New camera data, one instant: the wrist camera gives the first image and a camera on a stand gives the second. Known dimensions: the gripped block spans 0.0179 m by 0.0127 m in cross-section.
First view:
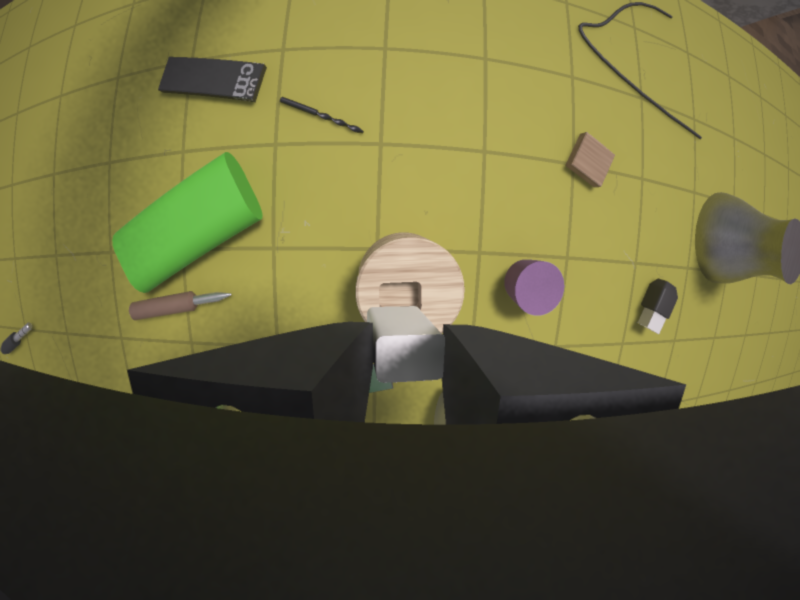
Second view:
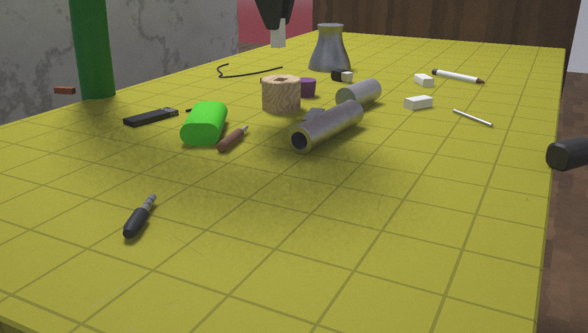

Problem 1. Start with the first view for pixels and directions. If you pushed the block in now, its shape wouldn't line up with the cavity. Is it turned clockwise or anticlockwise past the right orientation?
It's turned clockwise past it.

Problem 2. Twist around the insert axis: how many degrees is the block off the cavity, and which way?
3°, clockwise

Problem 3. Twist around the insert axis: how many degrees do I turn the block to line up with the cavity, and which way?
3°, counterclockwise

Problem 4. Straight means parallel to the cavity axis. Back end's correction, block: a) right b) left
b

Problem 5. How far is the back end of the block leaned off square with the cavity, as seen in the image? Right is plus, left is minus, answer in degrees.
4°

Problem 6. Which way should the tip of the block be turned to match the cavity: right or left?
Right

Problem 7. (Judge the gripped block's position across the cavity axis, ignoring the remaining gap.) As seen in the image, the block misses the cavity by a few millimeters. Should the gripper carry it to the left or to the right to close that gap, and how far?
To the right, 5.8 mm

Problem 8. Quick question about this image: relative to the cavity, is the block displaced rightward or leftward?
It's displaced leftward.

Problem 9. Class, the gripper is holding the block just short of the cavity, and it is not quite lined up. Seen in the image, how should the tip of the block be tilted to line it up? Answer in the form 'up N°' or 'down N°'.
up 2°
